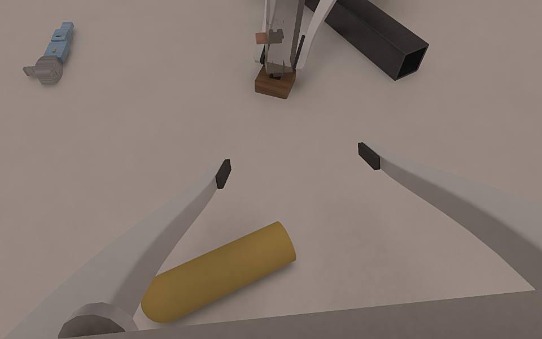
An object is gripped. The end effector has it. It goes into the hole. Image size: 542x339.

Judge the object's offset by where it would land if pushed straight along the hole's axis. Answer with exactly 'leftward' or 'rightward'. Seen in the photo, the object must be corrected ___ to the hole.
leftward
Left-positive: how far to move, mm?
1.0 mm
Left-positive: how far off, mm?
-1.0 mm
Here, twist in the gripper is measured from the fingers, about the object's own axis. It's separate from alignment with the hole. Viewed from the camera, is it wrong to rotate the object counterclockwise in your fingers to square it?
Yes
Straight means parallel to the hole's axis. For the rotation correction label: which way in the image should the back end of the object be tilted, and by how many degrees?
Left, 3°
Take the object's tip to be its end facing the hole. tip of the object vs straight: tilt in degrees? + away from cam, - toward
+5°
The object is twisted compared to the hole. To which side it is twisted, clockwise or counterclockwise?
Counterclockwise
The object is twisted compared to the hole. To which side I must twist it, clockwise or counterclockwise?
Clockwise
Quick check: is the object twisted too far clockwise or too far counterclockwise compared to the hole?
counterclockwise
